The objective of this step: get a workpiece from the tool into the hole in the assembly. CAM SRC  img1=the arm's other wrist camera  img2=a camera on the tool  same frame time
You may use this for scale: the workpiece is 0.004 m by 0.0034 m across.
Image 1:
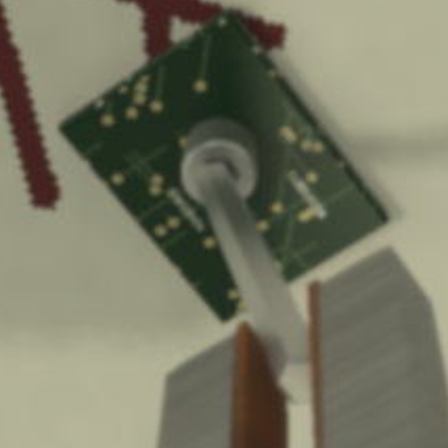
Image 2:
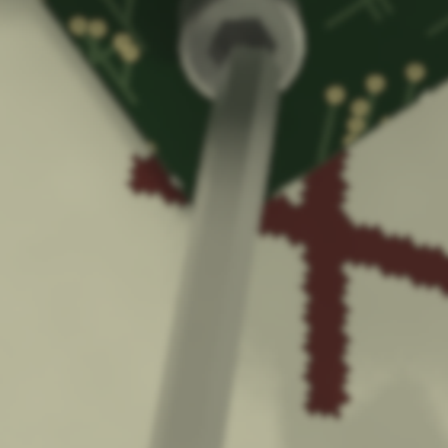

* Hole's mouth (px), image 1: (219, 176)
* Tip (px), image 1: (214, 179)
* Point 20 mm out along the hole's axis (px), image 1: (214, 271)
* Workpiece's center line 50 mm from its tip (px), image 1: (286, 339)
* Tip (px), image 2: (251, 69)
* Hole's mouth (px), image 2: (242, 48)
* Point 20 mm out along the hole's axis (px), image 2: (259, 169)
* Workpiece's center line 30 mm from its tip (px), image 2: (200, 366)
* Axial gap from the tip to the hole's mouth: 2.0 mm
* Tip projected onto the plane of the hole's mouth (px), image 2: (249, 58)
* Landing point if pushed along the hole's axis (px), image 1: (214, 170)
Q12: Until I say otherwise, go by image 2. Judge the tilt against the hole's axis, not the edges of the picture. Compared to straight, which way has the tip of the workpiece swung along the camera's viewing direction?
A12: Toward the camera
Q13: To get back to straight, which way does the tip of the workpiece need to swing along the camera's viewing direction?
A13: Away from the camera
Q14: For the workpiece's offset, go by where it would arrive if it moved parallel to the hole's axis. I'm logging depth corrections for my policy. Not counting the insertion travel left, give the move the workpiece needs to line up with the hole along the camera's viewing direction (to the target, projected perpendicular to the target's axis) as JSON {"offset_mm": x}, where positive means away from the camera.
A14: {"offset_mm": -0.7}
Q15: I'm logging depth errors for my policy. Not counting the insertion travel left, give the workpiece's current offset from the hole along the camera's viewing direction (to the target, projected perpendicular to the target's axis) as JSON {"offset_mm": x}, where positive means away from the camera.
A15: {"offset_mm": 0.7}
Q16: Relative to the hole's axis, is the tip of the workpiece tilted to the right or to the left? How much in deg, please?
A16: Right, 9.7 degrees
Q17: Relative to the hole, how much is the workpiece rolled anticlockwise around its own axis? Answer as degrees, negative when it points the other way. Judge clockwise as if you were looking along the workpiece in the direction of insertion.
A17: -1.8
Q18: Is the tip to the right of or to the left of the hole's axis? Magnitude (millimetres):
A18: Right, 0.4 mm
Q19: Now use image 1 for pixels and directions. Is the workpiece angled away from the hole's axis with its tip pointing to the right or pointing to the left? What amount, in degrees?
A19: Left, 7.1 degrees
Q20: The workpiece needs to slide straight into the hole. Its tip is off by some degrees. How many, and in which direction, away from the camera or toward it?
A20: 12.7 degrees, away from the camera.
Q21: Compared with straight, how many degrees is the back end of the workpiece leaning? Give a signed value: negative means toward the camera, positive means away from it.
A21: -12.7°
